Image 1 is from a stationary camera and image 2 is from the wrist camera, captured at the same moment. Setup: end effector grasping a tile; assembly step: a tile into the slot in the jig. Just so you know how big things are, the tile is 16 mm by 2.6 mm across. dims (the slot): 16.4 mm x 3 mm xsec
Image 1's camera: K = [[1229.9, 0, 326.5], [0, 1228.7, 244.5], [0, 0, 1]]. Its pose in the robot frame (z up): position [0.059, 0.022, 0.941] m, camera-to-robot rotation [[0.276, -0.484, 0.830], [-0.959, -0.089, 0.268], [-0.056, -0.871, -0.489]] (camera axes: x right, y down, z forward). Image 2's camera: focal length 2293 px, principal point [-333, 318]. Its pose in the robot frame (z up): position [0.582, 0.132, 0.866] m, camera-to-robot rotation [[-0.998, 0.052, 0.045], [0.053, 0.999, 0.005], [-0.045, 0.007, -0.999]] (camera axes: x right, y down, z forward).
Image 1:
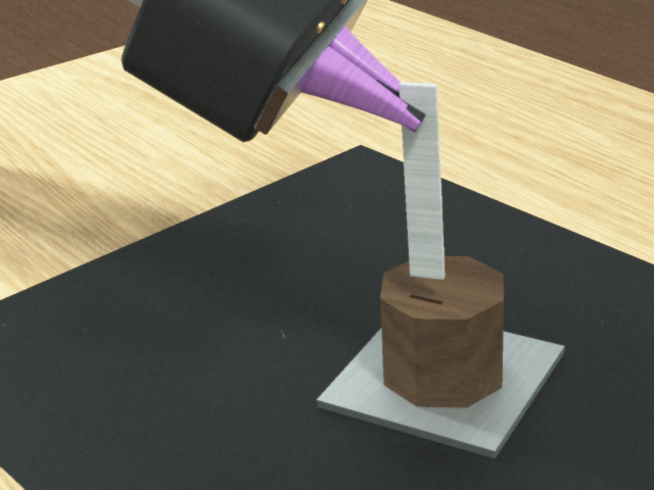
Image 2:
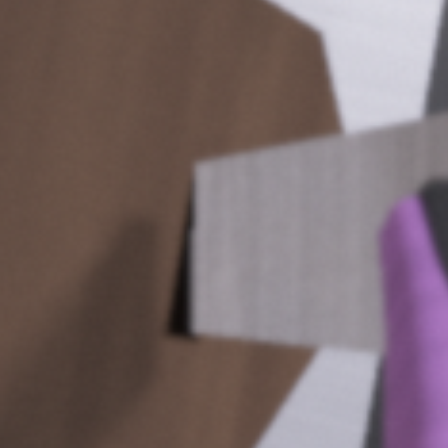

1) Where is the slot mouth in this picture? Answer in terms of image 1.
[426, 298]
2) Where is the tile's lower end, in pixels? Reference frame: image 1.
[427, 276]
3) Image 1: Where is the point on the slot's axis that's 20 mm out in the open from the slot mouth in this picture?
[425, 262]
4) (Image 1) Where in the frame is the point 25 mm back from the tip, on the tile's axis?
[425, 230]
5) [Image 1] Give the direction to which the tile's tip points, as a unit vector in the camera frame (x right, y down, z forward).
[0.08, 0.85, 0.52]
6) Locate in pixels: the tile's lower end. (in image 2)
[207, 248]
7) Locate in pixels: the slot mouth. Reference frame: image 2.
[195, 257]
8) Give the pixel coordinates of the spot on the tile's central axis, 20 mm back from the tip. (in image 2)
[261, 245]
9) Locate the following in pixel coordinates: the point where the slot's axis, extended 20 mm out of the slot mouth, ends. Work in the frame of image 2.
[235, 252]
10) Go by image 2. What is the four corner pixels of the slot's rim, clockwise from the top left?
[194, 173], [224, 178], [195, 340], [165, 334]
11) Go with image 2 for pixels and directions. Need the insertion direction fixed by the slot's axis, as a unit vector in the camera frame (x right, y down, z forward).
[0.04, -0.01, 1.00]
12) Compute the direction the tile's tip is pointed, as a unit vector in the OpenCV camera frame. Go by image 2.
[0.00, -0.02, 1.00]
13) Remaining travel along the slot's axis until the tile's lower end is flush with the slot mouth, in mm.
12 mm
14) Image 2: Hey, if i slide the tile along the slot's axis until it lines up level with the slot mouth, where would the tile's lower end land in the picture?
[185, 250]
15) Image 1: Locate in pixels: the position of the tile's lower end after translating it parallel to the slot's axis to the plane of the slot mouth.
[427, 298]
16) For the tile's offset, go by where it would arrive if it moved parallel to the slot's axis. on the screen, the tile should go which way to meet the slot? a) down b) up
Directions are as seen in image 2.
a
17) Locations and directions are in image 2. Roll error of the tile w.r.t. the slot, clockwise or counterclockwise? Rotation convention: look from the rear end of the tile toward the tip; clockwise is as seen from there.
Counterclockwise
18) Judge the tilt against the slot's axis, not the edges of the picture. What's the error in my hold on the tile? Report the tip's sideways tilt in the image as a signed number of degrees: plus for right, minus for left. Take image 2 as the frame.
-2°
